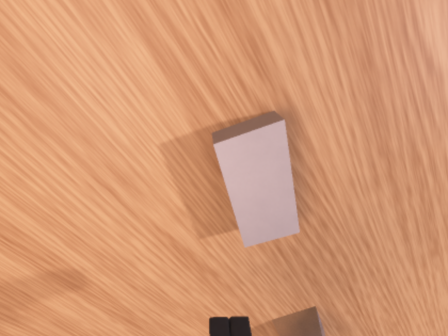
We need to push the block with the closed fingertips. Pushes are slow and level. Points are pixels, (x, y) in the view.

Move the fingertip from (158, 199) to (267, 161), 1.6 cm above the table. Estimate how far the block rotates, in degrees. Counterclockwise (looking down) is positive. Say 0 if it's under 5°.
-47

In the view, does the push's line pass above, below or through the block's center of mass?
Above it

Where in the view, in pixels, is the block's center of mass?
(258, 185)
